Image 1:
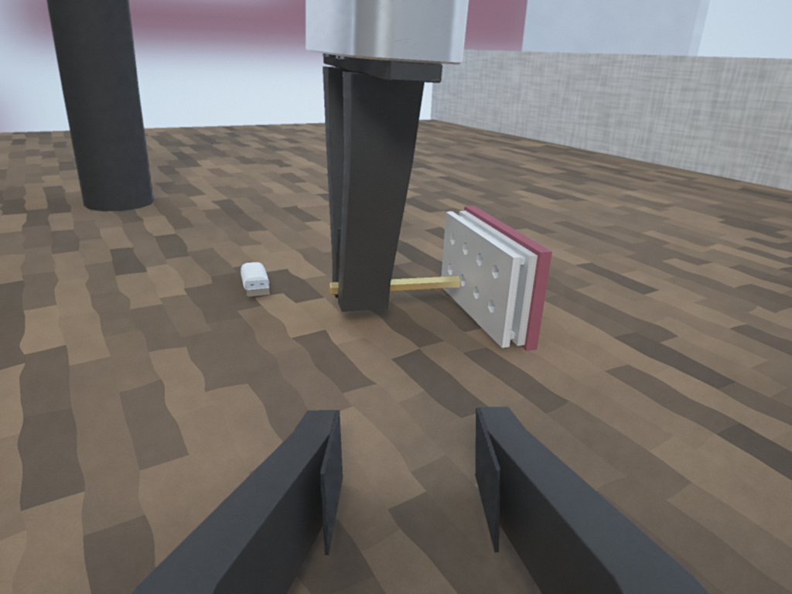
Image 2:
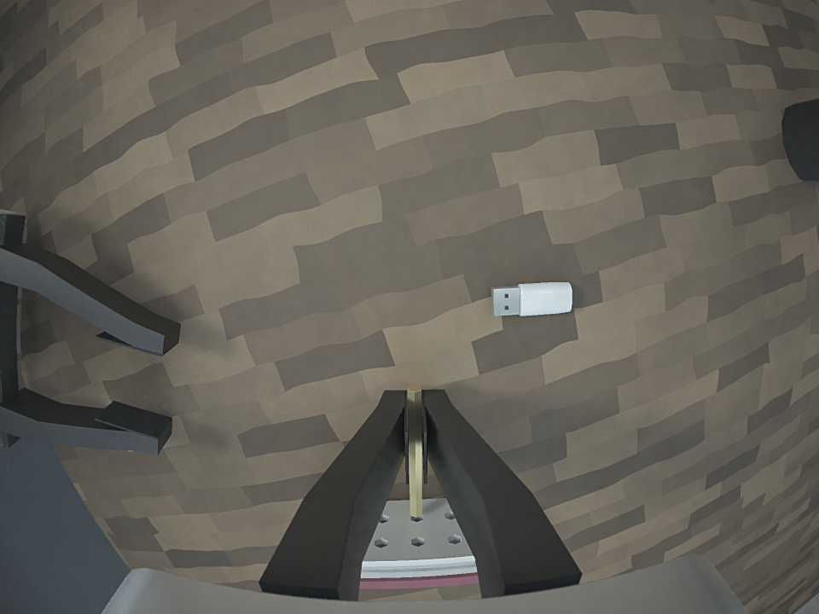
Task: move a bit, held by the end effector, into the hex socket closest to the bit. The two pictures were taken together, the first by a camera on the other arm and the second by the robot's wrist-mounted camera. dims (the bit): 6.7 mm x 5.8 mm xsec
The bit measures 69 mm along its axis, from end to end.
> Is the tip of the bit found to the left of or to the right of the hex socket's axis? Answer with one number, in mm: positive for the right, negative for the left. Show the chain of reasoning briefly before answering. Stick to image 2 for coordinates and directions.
Tip at (416, 513), hex socket at (416, 517)
Gap along the axis ≈ 2.1 mm
Pushed straight in, it lands at (416, 516)
Its miss has a component of 0.5 px to the left
Scale that way ≈ 2.03 px/mm
Offset = 0.5 / 2.03 = 0.2 mm
Answer: -0.2

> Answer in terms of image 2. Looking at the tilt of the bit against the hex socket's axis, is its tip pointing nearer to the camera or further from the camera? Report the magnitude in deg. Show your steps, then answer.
If it were straight, the bit would be seen about 50° from end-on
It's seen about 48° from end-on
Its rear end leans 50 - 48 = 2° nearer to the camera, so its tip points further from the camera
Answer: 2° further

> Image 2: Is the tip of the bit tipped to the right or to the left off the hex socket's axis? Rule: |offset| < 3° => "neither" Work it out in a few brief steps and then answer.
Tip at (416, 513)
50 mm back along its center line: (414, 428)
If it were straight, that would be at (411, 427)
The difference has a component of 3.6 px to the right
At about 2.3 px/mm, that's 3.6 / 2.3 = 1.6 mm
Its rear end leans asin(1.6 / 50) = 2° that way, so its tip points to the left
Answer: neither
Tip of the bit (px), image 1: (458, 281)
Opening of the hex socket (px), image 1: (462, 280)
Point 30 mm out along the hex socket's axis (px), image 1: (409, 285)
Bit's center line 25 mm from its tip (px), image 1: (414, 284)
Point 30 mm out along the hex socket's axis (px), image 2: (414, 469)
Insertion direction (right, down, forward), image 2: [0.05, 0.98, 0.20]
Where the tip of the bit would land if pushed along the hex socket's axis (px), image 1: (462, 281)
